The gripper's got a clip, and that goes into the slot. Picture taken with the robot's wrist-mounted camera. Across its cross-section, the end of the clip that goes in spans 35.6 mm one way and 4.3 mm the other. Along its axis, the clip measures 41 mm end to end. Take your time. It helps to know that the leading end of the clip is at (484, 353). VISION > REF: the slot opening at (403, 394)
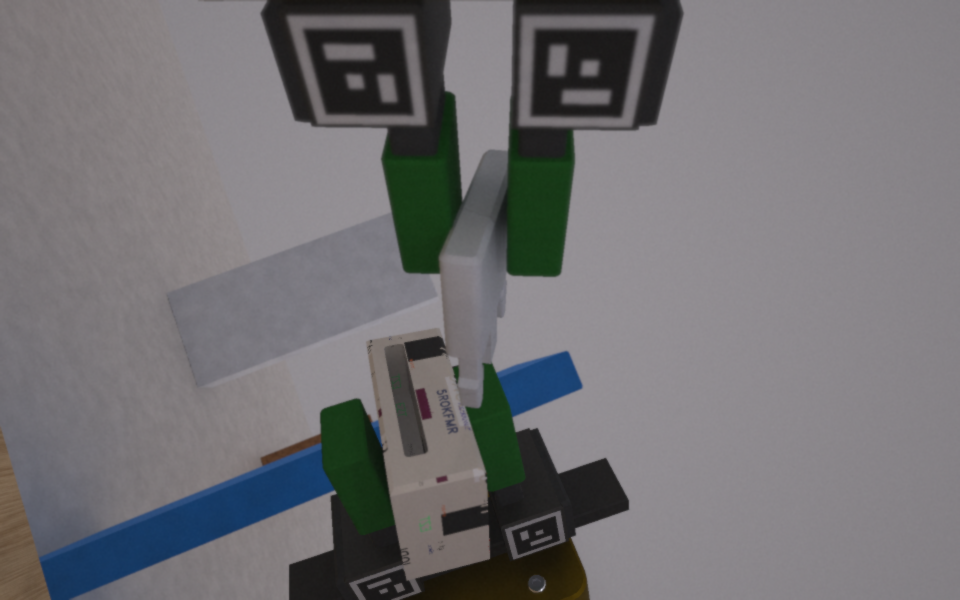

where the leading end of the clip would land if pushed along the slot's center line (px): (485, 375)
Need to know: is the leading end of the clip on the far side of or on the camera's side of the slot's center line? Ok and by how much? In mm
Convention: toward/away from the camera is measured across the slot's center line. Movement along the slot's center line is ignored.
4 mm to the far side
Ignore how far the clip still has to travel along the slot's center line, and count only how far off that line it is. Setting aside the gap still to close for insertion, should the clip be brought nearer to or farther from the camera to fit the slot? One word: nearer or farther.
nearer
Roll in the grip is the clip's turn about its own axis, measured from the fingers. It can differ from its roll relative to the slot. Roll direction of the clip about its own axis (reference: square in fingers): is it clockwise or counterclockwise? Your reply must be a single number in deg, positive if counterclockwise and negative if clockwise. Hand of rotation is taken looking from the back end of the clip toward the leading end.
-8
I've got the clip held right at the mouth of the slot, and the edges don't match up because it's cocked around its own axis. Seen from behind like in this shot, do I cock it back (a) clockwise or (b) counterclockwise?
b
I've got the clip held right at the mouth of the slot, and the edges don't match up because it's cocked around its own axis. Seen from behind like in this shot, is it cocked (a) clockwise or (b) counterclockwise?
a
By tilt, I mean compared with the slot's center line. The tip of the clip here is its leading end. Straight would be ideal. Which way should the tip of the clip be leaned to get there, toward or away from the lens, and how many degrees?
Toward the lens, 5°
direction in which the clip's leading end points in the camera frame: [0.02, 0.76, 0.65]
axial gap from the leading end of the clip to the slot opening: 7 mm
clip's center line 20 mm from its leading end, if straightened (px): (482, 281)
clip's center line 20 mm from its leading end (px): (483, 285)
